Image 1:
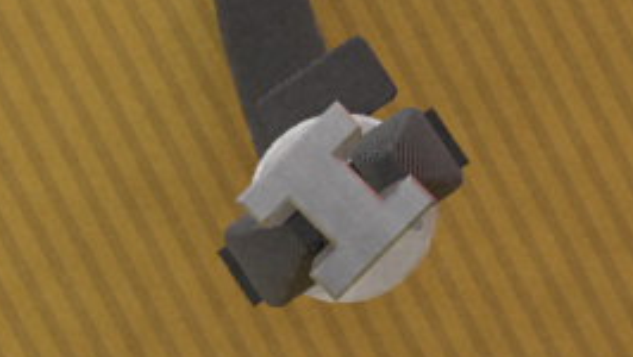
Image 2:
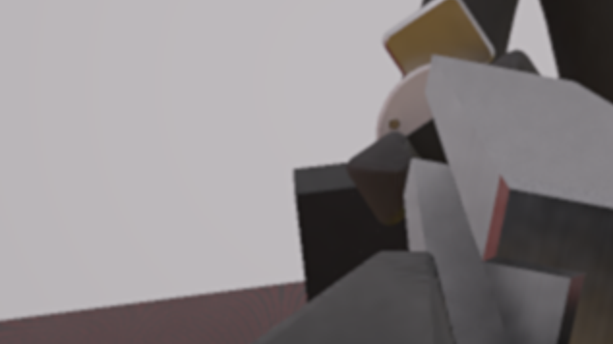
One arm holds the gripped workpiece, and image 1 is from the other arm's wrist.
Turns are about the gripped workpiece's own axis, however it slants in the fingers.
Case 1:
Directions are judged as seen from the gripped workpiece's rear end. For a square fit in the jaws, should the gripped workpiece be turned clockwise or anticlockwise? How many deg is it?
11 degrees anticlockwise
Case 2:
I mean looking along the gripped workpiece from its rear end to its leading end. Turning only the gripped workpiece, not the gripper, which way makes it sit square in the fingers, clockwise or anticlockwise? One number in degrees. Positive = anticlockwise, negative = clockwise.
11
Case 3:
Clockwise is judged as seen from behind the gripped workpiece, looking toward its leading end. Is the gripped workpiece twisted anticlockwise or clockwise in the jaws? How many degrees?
11 degrees clockwise
